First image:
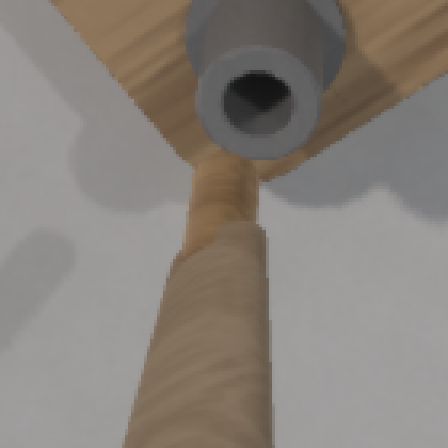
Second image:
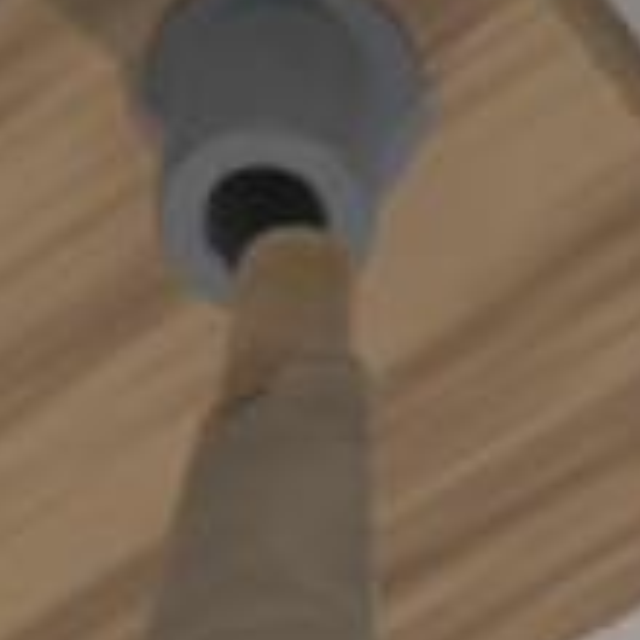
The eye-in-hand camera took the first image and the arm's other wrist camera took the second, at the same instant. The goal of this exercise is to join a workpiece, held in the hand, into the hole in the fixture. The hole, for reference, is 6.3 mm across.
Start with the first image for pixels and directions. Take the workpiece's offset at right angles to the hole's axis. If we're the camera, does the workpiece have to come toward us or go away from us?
toward us
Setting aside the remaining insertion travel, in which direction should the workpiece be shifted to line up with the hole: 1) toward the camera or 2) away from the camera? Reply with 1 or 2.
1
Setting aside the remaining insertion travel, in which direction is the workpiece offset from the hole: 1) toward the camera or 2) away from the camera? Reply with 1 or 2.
2
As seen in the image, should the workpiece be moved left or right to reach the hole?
Right
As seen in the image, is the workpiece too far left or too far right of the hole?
Too far left
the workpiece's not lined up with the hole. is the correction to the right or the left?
to the right
